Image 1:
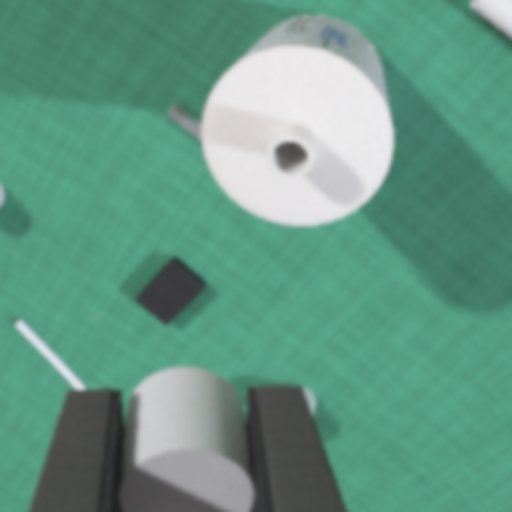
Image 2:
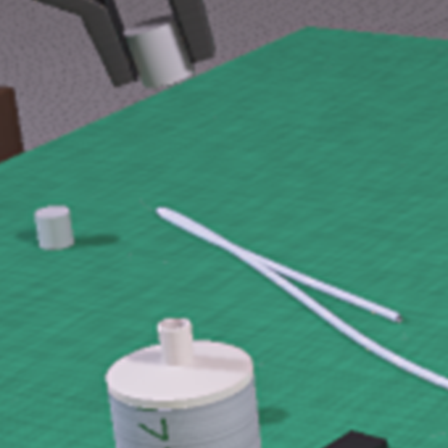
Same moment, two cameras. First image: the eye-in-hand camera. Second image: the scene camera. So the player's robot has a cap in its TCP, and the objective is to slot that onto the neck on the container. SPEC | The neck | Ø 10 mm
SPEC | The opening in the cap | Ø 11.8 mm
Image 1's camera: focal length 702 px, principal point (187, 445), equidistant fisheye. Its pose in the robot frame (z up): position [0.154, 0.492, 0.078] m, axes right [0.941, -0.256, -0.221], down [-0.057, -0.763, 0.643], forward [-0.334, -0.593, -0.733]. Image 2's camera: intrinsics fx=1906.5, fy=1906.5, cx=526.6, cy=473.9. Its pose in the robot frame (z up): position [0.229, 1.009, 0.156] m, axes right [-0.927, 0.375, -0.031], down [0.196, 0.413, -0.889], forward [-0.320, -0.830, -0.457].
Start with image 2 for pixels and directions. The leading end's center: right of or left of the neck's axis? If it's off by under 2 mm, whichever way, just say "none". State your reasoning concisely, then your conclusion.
Leading end at (169, 78), neck at (174, 324)
Gap along the axis ≈ 74.2 mm
Pushed straight on, it lands at (196, 304)
Its miss has a component of 24.7 px right
Scale that way ≈ 3.18 px/mm
Offset = 24.7 / 3.18 = 7.8 mm
=> Right

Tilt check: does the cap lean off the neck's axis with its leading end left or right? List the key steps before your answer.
Leading end at (169, 78)
10 mm back along its center line: (158, 46)
If it were straight, that would be at (166, 45)
The difference has a component of 7.8 px left
At about 3.35 px/mm, that's 7.8 / 3.35 = 2.3 mm
Its rear end leans asin(2.3 / 10) = 13° that way, so its leading end points right
=> Right

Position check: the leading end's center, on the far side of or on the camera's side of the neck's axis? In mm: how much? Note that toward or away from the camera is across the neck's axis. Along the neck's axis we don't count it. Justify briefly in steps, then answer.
Image 2: leading end at (169, 78), neck at (174, 324)
Image 1: leading end at (185, 413), neck at (290, 157)
Let g be the gap along the axis, d the offset away from image 2's camera, and s the offset to the right in image 2
s ≈ 7.8 mm
In image 2 it looks 74.4 mm out along the axis: 0.93 g + 0.37 d = 74.4
In image 1 it looks 38.6 mm out along the axis: 0.31 g + 0.9 d + 0.3 s = 38.6
Solving: g = 74.1 mm, d = 14.8 mm
=> Far side, 14.8 mm

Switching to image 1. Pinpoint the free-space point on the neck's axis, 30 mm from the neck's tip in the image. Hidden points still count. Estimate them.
(274, 204)

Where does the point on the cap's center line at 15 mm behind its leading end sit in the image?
(186, 487)

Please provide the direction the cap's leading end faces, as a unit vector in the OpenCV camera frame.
[-0.01, -0.66, 0.75]

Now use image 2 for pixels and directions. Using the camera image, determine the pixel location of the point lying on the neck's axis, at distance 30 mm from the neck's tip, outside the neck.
(162, 234)

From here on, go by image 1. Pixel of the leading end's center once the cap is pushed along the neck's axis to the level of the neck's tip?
(257, 218)

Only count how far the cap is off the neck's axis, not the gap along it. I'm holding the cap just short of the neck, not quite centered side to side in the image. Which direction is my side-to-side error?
Leftward.

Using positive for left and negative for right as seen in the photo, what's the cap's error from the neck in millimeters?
+2.3 mm

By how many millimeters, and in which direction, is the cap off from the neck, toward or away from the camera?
16.7 mm away from the camera
